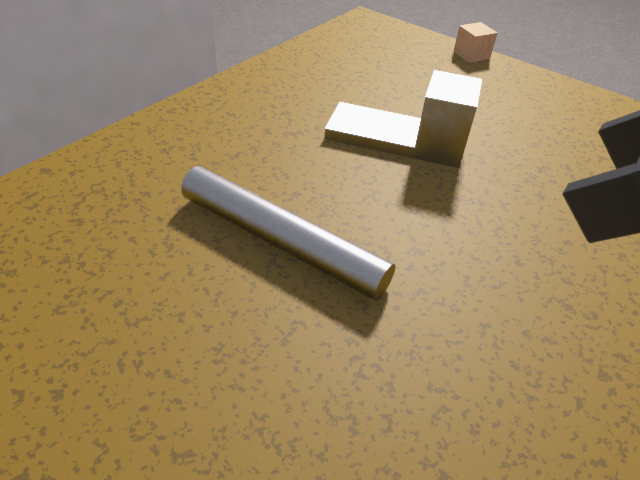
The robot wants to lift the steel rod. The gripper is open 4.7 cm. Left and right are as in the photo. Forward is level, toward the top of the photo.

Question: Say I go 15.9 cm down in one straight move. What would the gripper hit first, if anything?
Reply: The table
